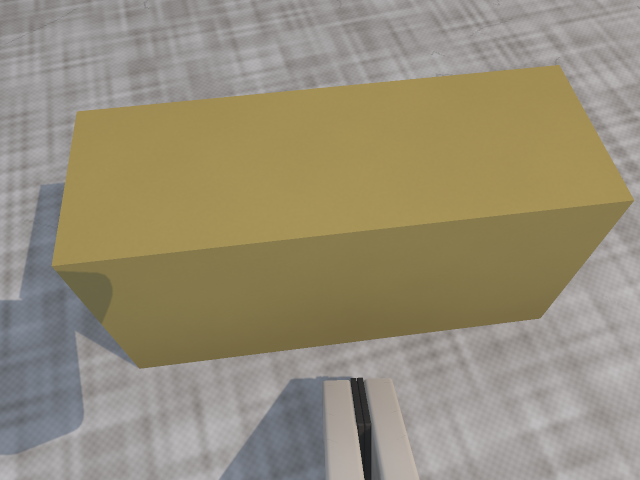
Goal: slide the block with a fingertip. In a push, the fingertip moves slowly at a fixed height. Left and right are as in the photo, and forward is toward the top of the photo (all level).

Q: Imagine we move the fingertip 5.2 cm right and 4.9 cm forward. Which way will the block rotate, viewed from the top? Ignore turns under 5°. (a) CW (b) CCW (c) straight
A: b
